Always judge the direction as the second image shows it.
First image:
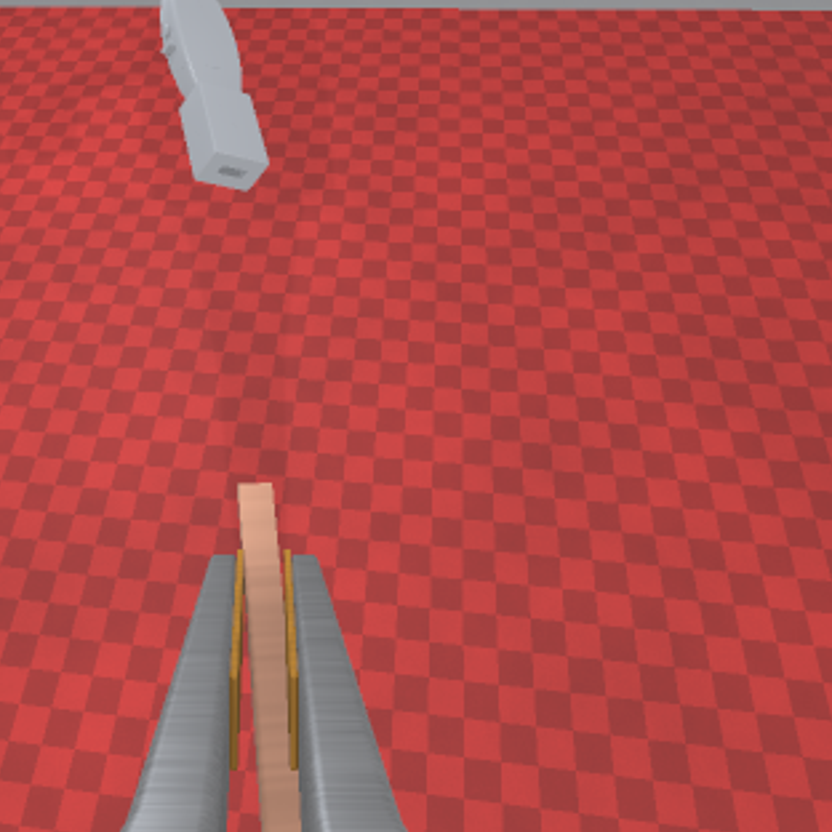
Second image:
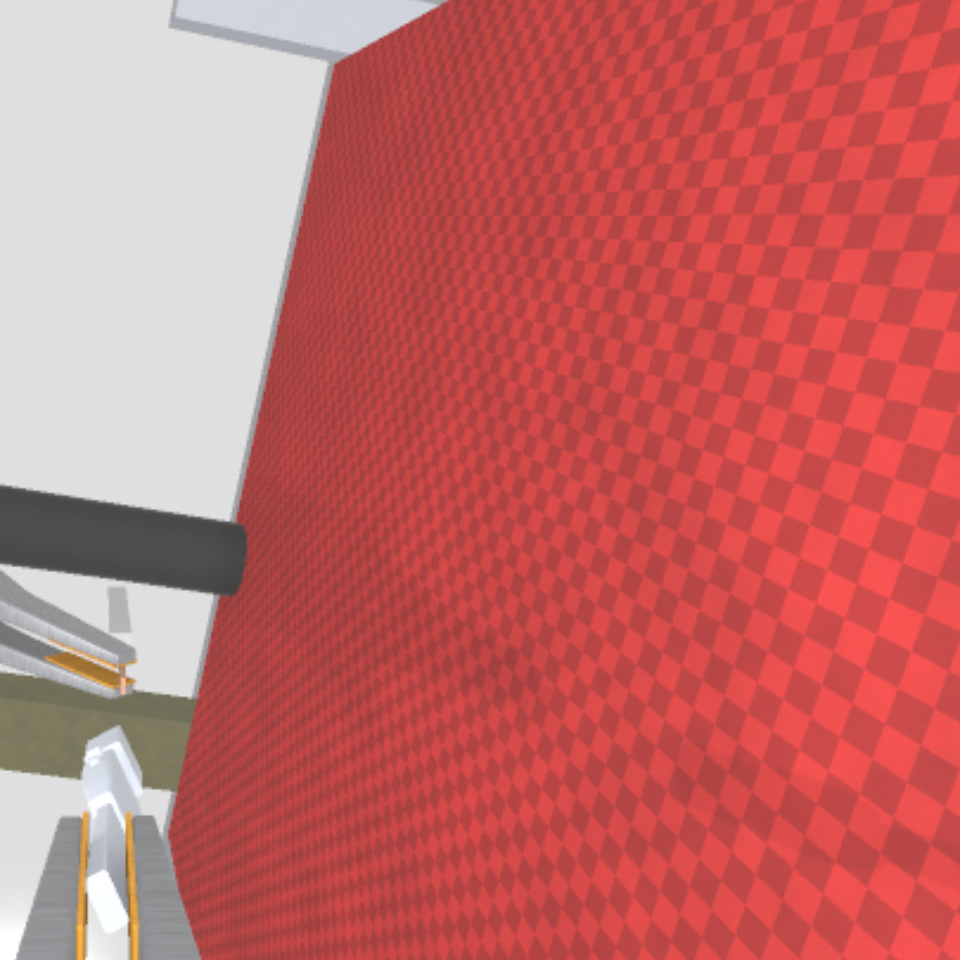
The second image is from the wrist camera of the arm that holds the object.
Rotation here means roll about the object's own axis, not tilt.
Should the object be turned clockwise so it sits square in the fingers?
yes
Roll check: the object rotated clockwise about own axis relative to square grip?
no
